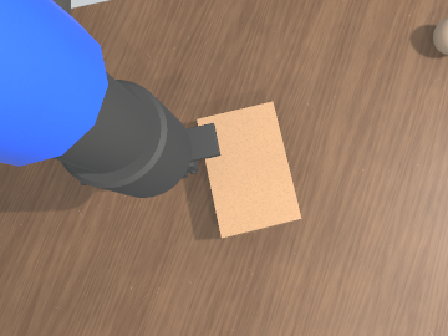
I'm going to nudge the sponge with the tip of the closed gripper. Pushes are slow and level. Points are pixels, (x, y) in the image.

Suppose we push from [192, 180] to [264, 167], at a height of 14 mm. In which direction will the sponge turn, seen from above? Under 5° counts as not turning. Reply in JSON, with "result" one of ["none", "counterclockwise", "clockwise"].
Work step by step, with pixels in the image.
In the image, it goes mostly right.
The center of mass is at [250, 170].
The push's line passes through the center of mass.
Pushing right, through the center of mass, slides it with almost no turn.
Answer: {"result": "none"}
